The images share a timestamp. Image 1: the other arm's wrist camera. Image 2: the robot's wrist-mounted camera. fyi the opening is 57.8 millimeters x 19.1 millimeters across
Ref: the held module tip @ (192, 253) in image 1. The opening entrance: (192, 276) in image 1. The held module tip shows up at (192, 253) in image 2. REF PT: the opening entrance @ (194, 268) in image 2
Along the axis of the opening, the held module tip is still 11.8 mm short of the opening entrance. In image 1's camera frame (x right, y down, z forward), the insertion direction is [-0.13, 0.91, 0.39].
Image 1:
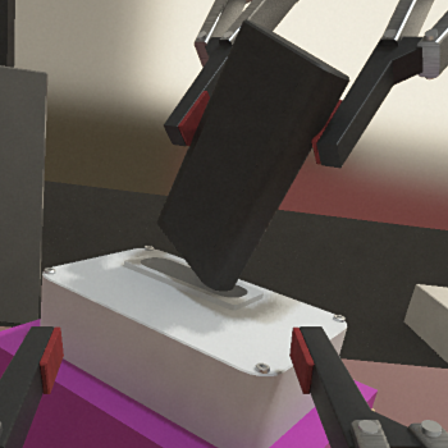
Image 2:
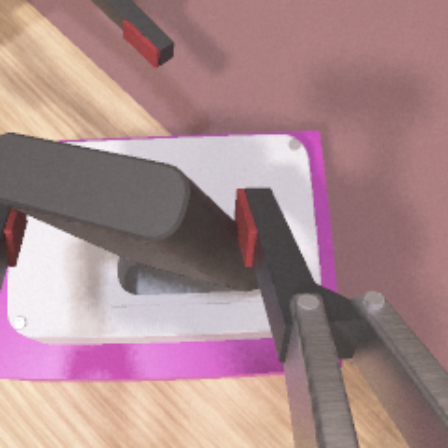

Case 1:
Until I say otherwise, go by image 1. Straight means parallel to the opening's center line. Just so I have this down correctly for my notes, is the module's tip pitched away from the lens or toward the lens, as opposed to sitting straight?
Away
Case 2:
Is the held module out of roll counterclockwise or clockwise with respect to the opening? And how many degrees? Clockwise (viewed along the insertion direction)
clockwise, 20°
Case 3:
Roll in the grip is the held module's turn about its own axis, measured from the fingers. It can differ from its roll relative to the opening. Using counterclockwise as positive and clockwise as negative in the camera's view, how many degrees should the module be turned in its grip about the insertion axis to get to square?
+18°
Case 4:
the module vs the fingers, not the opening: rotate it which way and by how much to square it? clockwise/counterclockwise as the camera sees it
counterclockwise, 18°
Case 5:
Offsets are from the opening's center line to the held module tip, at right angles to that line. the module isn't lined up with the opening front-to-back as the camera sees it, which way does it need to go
back, away from the camera
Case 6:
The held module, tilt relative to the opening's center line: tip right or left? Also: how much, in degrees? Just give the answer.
left, 16°
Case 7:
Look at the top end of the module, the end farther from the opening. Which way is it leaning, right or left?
Right
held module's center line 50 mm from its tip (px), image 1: (241, 155)
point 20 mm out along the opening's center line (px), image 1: (198, 235)
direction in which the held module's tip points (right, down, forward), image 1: [-0.38, 0.76, 0.52]
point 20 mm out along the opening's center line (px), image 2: (195, 257)
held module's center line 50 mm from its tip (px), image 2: (142, 223)
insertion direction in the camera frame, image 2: [0.07, 0.34, 0.94]
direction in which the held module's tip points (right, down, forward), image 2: [0.38, 0.29, 0.88]
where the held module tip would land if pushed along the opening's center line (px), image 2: (192, 260)
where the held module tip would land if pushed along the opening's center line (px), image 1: (189, 277)
